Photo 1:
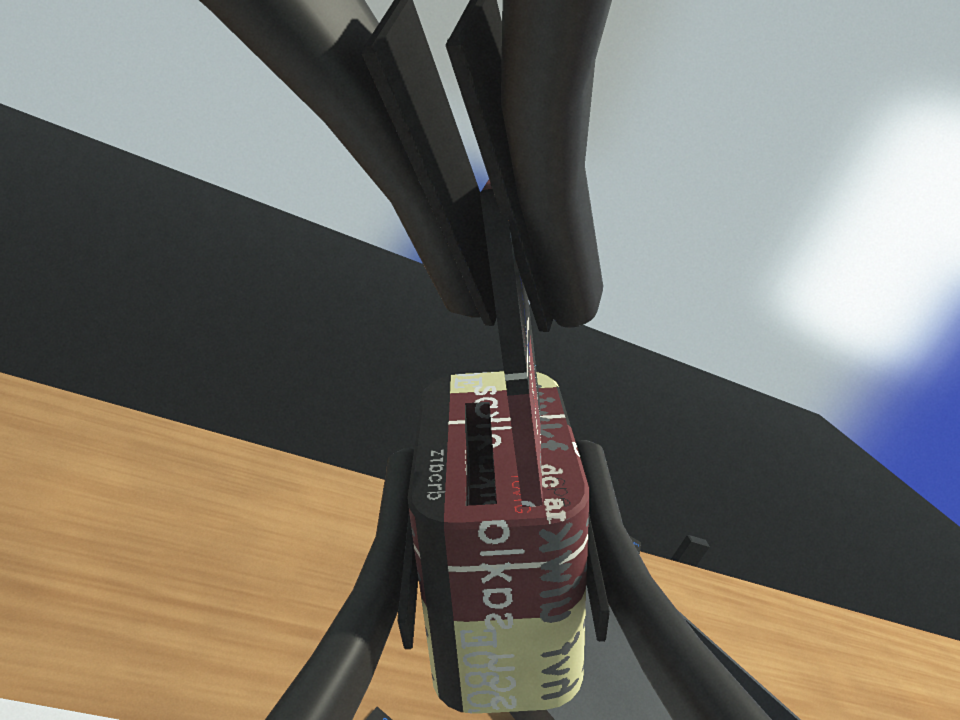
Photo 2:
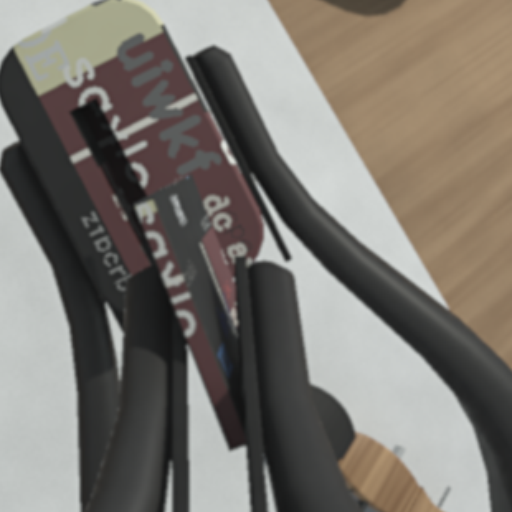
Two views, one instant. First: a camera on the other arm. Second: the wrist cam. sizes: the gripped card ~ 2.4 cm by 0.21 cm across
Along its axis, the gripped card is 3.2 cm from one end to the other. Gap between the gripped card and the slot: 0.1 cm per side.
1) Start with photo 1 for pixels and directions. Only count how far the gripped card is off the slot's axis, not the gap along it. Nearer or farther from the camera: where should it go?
farther

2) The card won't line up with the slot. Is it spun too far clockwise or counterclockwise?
It's spun 6° too far clockwise.

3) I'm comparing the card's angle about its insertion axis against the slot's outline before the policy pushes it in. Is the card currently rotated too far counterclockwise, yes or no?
No.

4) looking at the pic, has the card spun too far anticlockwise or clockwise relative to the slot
clockwise

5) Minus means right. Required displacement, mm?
7.1 mm

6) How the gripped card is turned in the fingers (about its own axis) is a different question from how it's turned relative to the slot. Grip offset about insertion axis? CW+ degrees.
-19°

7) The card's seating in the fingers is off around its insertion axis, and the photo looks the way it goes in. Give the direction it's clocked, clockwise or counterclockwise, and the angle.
counterclockwise, 19°

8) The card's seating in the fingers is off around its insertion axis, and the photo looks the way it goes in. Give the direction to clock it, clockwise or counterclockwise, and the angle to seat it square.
clockwise, 19°

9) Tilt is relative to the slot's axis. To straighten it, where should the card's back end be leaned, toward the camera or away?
It should be leaned toward the camera.

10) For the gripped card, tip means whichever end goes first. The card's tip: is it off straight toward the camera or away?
Toward, by 4°.

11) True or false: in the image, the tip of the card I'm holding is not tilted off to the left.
True

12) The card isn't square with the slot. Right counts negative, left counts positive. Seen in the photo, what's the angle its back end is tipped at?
5°
